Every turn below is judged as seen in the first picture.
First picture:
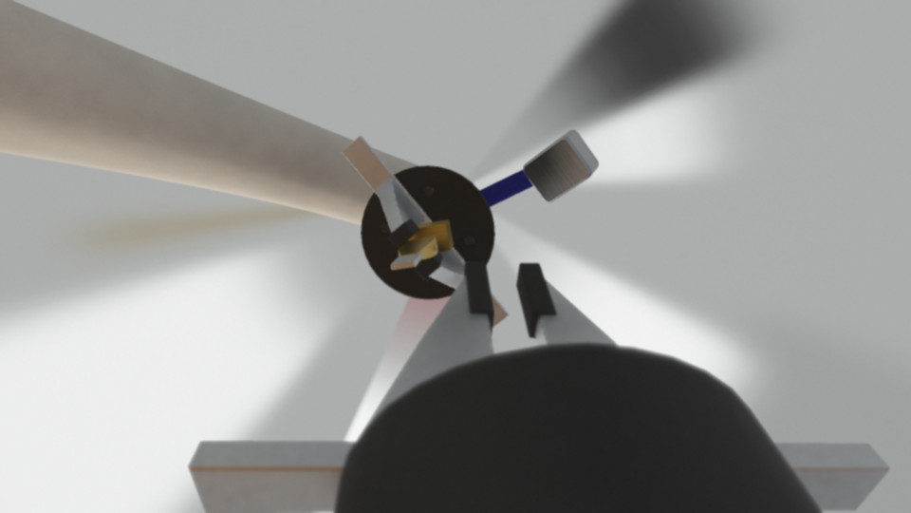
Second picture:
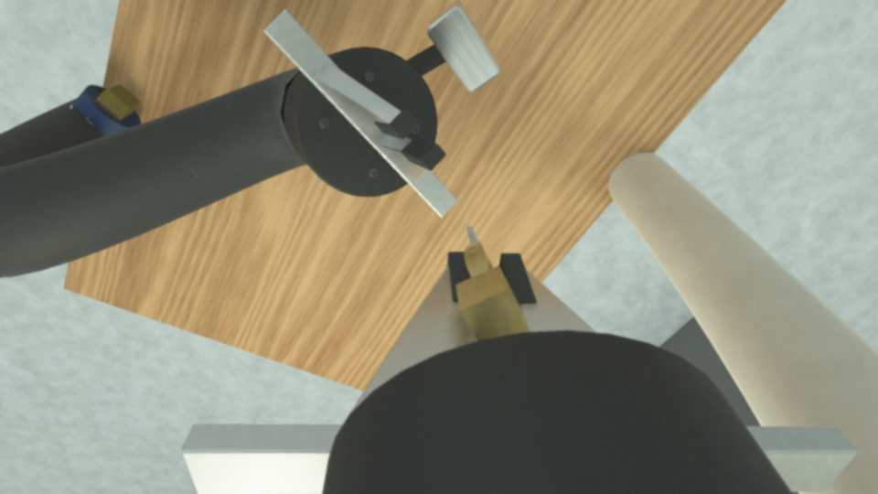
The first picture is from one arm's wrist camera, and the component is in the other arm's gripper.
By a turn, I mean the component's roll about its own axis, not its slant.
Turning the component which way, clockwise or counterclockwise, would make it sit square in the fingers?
Counterclockwise
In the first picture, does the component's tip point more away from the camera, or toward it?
Toward
